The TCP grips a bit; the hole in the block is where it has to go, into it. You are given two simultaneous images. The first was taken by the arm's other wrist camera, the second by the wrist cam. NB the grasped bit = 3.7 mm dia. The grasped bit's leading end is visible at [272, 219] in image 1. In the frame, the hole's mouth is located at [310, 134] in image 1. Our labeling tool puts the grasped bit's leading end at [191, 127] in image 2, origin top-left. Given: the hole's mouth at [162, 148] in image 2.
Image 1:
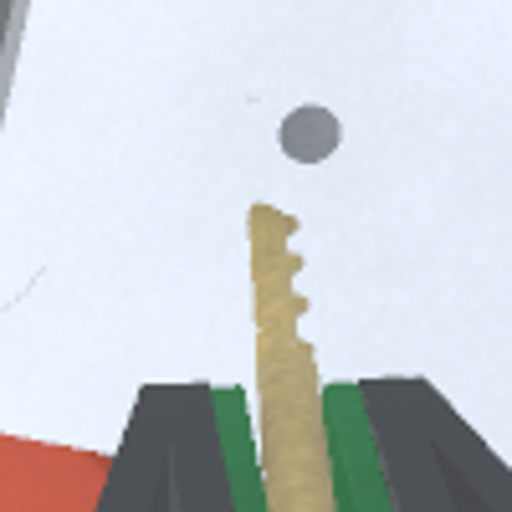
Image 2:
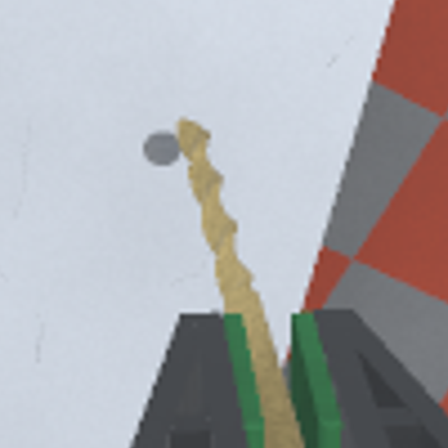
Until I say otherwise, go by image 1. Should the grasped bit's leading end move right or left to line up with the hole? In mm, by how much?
3.9 mm right

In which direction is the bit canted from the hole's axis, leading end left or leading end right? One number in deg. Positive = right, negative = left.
2

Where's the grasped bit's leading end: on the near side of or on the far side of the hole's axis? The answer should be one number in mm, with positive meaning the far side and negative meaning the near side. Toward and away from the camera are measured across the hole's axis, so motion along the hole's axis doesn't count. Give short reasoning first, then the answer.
Image 1: leading end at [272, 219], hole at [310, 134]
Image 2: leading end at [191, 127], hole at [162, 148]
Let g be the gap along the axis, d the offset away from image 1's camera, and s the offset to the right in image 1
s ≈ -3.9 mm
In image 1 it looks 5.0 mm out along the axis: 0.36 g + 0.93 d + 0.02 s = 5.0
In image 2 it looks -1.7 mm out along the axis: 0.42 g - 0.9 d + 0.07 s = -1.7
Solving: g = 4.5 mm, d = 3.7 mm
Answer: 3.7

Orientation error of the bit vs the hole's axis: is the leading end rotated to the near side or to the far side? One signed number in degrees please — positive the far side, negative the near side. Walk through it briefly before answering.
If it were straight, the bit would be seen about 23° from end-on
It's seen about 16° from end-on
Its back end leans 23 - 16 = 7° to the near side, so its leading end points to the far side
Answer: 7
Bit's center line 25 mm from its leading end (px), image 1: [283, 329]
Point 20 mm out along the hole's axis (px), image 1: [338, 243]
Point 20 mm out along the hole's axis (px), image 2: [176, 227]
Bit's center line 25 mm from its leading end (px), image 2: [227, 251]
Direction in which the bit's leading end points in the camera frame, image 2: [-0.08, -0.60, 0.79]
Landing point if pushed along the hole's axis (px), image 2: [187, 111]
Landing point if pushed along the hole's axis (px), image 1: [267, 195]

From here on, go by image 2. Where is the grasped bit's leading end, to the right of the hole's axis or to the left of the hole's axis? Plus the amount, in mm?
3.7 mm right

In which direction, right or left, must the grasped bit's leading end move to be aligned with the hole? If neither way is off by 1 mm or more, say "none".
Left
